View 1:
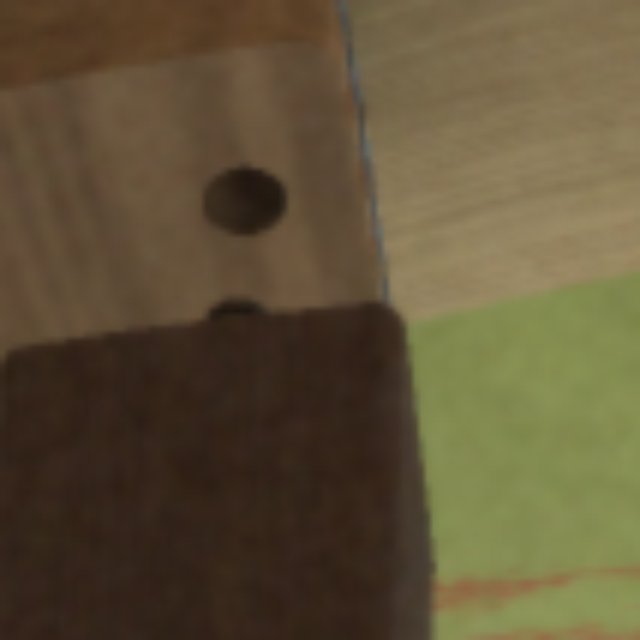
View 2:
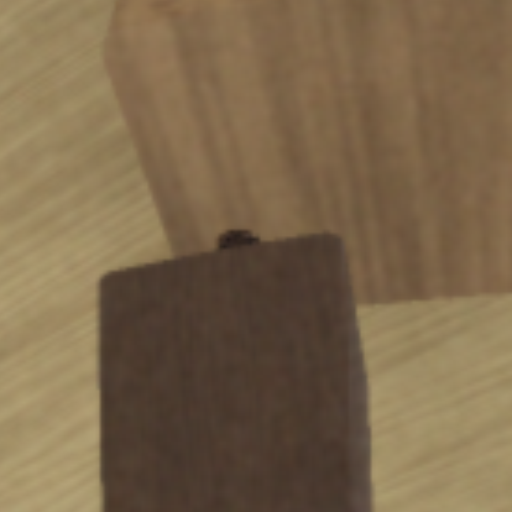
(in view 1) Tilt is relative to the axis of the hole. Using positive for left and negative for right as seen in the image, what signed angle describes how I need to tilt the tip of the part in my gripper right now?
2°
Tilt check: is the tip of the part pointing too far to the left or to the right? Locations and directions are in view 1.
right
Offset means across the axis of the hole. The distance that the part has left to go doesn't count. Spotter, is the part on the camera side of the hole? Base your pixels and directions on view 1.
No
